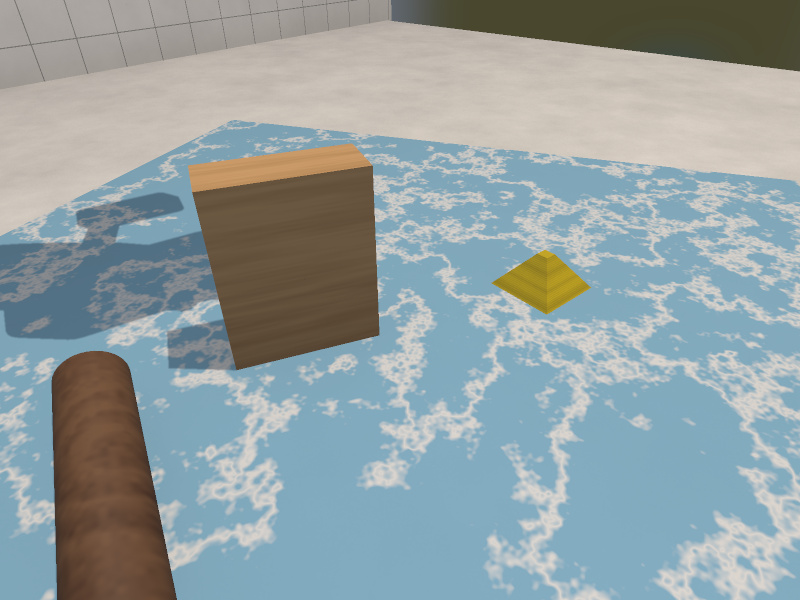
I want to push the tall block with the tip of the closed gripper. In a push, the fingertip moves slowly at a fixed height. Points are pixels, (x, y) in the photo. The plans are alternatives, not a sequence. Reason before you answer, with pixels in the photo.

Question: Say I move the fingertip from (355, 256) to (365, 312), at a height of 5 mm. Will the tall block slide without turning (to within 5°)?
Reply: Center of mass: (293, 258)
Looking along the push, its line passes 26 mm left of the center of mass.
Pushing on the left turns it clockwise.
Answer: No

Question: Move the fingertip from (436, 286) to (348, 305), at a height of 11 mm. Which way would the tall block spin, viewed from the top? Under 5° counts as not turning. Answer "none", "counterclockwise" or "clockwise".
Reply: Center of mass: (293, 258)
Looking along the push, its line passes 2 mm left of the center of mass.
That leaves almost no lever to turn it.
Answer: none

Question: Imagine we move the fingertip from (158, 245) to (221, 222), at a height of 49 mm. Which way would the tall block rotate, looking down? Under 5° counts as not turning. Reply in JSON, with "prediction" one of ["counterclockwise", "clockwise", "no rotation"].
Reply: Center of mass: (293, 258)
Looking along the push, its line passes 23 mm left of the center of mass.
Pushing on the left turns it clockwise.
Answer: {"prediction": "clockwise"}
